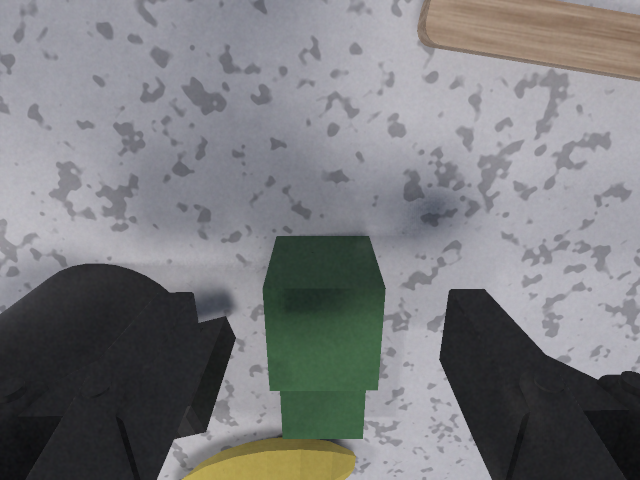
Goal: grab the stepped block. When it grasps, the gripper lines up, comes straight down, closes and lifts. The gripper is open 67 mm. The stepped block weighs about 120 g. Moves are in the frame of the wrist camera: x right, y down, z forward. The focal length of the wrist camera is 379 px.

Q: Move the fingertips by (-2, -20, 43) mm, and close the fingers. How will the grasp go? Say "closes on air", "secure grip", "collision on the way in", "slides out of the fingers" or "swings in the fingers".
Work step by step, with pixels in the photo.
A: Open fingertips: (230, 252) and (402, 250)
Their height above the table: 23 mm
Way in: clear.
The fingers overlap it by 23 mm from their tips.
Width at the pads: 41 mm
Once gripped, the pads press on it head-on.
Weight: about 120 g
Center of mass: (323, 335), 38 mm horizontally from the middle of where it's gripped
The pads can hold that.
Answer: secure grip
